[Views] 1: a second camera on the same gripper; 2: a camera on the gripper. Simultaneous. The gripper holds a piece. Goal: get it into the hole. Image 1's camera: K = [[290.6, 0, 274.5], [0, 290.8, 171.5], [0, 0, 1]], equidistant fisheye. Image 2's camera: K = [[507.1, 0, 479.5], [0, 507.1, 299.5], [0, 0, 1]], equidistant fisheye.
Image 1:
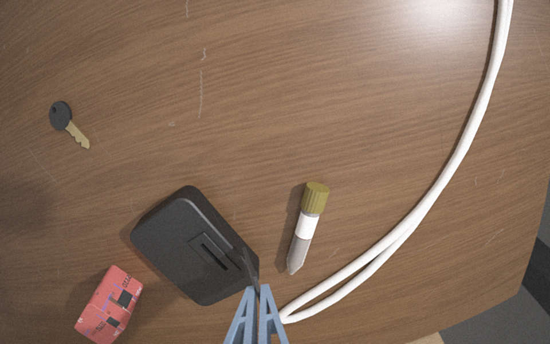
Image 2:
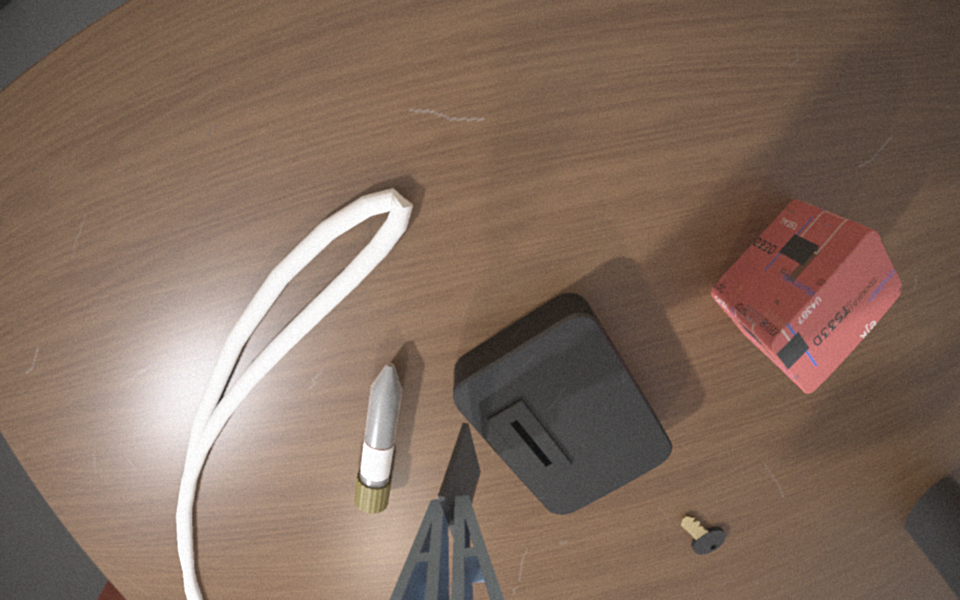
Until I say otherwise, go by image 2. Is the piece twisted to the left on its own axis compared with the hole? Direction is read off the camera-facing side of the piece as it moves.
No

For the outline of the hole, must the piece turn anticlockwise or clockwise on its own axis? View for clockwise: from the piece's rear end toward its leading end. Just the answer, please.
Anticlockwise

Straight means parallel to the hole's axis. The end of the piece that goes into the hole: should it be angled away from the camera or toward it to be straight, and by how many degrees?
Away from the camera, 6°

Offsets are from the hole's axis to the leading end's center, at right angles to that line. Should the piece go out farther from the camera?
Yes

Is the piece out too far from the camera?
No
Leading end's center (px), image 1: (248, 263)
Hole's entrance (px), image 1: (214, 257)
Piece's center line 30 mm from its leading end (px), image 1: (258, 292)
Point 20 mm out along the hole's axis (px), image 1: (209, 279)
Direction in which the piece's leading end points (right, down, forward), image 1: [-0.27, -0.24, 0.93]
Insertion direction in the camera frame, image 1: [-0.03, -0.37, 0.93]
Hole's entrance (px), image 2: (531, 444)
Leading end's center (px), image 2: (472, 448)
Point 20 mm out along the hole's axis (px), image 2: (539, 482)
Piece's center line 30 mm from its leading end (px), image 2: (451, 516)
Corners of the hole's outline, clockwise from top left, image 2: (509, 423), (516, 419), (552, 463), (545, 467)
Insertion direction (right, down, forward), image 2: [-0.03, -0.37, 0.93]
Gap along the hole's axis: 0.33 cm
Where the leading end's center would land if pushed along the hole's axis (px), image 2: (471, 442)
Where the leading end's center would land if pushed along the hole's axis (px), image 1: (248, 260)

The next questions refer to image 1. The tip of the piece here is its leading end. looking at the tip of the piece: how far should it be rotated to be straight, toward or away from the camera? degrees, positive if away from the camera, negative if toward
-10°
